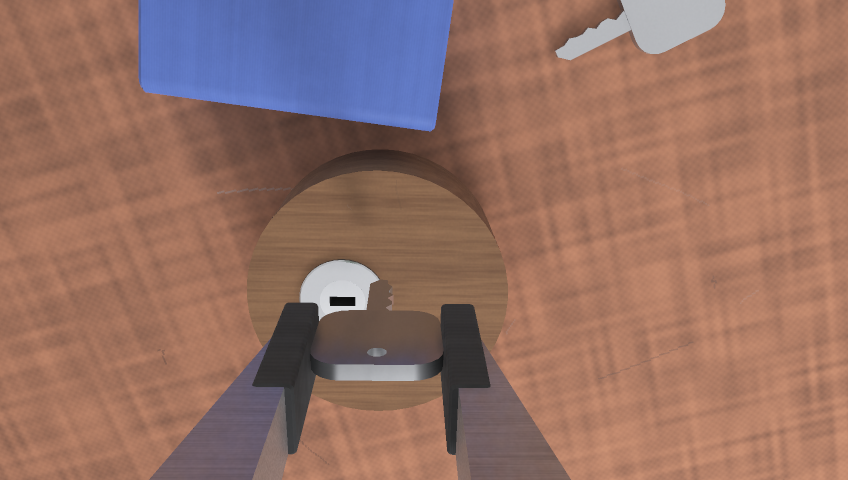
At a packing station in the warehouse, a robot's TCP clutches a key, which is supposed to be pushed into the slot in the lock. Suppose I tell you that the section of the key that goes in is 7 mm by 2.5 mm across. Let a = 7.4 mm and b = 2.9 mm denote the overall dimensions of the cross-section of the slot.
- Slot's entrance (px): (342, 301)
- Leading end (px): (383, 284)
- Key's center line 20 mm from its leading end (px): (381, 313)
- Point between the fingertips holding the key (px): (379, 332)
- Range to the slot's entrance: 18.8 cm
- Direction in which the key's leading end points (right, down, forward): [-0.03, -0.29, 0.96]
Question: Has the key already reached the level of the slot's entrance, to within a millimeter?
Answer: No
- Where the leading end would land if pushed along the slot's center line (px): (384, 273)
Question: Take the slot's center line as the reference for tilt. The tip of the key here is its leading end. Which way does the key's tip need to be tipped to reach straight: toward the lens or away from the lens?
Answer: Toward the lens, by 2°.
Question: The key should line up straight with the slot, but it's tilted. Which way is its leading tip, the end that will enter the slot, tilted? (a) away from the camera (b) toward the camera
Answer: a
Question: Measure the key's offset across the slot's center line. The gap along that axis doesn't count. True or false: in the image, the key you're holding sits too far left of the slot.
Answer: False
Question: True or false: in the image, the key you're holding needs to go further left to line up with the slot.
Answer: True
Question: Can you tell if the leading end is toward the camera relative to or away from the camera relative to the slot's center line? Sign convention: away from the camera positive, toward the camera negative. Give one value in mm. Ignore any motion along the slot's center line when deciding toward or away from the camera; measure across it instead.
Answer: -10.4
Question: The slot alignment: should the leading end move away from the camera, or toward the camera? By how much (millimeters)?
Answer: Away, 10.4 mm
